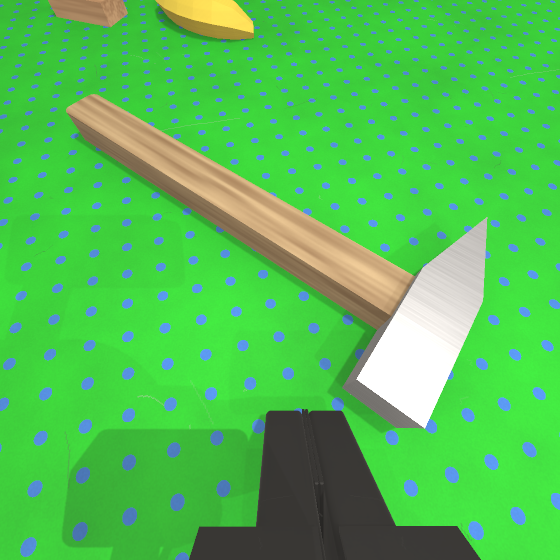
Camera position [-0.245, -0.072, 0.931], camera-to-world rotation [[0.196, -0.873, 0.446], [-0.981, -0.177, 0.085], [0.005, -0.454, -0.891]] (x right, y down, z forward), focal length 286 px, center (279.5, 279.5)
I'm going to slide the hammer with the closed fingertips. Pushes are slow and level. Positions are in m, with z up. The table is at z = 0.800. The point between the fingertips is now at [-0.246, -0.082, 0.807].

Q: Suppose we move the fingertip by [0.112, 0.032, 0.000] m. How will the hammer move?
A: It slides, and turns clockwise by about 25° (seen from above).

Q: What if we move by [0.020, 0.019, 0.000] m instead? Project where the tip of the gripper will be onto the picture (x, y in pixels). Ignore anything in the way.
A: [268, 370]

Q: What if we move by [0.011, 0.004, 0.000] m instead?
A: [299, 399]

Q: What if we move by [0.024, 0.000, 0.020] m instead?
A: [320, 359]
